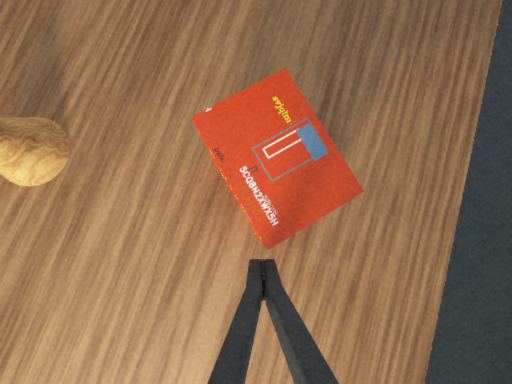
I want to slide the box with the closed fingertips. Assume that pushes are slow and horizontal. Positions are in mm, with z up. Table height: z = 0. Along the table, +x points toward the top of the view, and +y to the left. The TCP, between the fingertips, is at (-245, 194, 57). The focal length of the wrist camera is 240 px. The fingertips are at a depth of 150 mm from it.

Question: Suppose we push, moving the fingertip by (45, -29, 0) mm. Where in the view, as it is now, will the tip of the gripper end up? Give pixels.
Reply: (305, 198)

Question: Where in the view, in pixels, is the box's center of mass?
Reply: (269, 170)

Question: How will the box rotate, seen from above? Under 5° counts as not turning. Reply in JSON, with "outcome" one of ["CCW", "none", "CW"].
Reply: {"outcome": "CCW"}

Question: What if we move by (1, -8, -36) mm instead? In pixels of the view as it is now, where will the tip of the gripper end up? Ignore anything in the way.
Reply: (268, 259)

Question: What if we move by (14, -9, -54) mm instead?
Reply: (268, 240)

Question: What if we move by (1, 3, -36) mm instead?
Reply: (255, 258)

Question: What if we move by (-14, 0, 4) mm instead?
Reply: (262, 294)

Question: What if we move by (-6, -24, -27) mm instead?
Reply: (292, 270)

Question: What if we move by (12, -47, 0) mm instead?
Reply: (334, 249)

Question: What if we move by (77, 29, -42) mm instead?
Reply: (223, 164)
